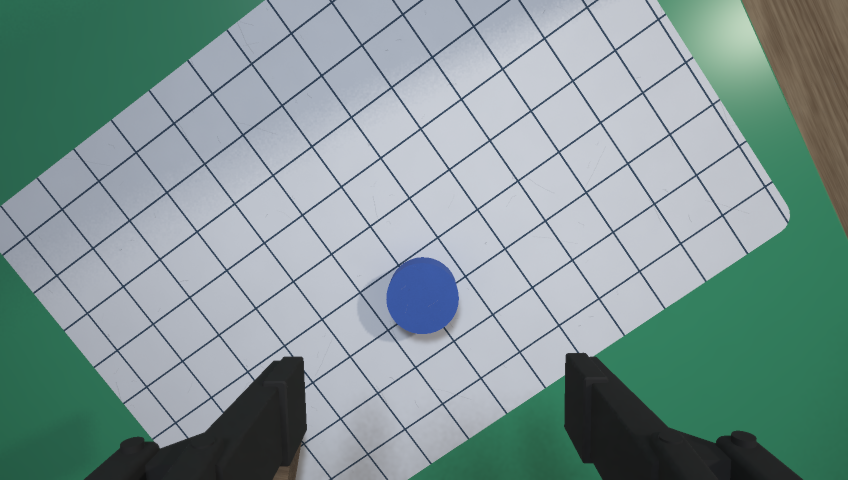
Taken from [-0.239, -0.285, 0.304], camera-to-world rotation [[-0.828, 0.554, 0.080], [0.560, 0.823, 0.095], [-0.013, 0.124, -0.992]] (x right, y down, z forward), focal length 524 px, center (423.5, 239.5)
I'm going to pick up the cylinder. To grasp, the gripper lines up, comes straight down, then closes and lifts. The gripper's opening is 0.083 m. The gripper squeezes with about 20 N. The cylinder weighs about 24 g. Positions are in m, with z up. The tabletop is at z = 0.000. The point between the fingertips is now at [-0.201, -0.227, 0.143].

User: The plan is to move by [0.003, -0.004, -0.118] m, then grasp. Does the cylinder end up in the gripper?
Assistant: No.

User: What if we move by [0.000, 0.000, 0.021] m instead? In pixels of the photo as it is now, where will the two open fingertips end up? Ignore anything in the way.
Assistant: [287, 425] and [583, 422]

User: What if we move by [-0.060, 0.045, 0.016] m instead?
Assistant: [550, 430] and [839, 427]

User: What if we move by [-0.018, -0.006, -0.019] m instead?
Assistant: [349, 331] and [584, 328]
